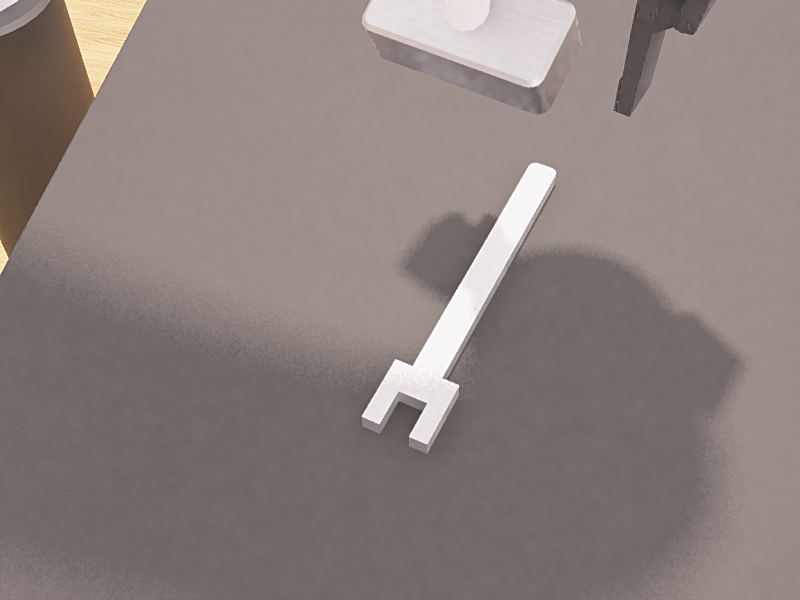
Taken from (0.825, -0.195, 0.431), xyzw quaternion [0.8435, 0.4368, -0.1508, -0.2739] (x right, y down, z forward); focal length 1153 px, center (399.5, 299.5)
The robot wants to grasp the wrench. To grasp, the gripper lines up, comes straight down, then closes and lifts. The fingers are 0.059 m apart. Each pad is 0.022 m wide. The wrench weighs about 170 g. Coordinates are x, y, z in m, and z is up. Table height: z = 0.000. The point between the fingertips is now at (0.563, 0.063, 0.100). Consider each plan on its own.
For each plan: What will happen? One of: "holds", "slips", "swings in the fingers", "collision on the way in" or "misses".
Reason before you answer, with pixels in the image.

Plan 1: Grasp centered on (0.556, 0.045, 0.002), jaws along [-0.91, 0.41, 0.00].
Open fingertips: (488, 185) and (518, 277)
Their height above the table: 0.002 m
Way in: a finger hits the wrench at (496, 274).
Answer: collision on the way in

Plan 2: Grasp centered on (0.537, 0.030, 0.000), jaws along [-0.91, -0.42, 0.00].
Open fingertips: (400, 199) and (506, 245)
Their height above the table: 0.000 m
Way in: a finger hits the wrench at (498, 250).
Answer: collision on the way in

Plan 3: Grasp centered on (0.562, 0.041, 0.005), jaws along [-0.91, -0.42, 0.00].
Open fingertips: (449, 215) and (559, 262)
Their height above the table: 0.005 m
Way in: clear.
The fingers overlap it by 0.003 m from their tips.
Width at the pads: 0.015 m
Once gripped, the pads press on it head-on.
Weight: about 170 g
Center of mass: (468, 304), 0.043 m horizontally from the middle of where it's gripped
The pads can hold that.
Answer: holds

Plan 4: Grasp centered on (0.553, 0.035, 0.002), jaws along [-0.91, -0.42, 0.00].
Open fingertips: (428, 212) and (536, 259)
Their height above the table: 0.002 m
Way in: clear.
The fingers overlap it by 0.006 m from their tips.
Width at the pads: 0.017 m
Once gripped, the pads press on it head-on.
Weight: about 170 g
Center of mass: (468, 304), 0.041 m horizontally from the middle of where it's gripped
The pads can hold that.
Answer: holds

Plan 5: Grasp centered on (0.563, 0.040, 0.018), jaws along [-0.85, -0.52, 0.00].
Open fingertips: (445, 203) and (563, 241)
Their height above the table: 0.018 m
Way in: clear.
Between the pads: nothing. They close 0.010 m short of it.
Answer: misses
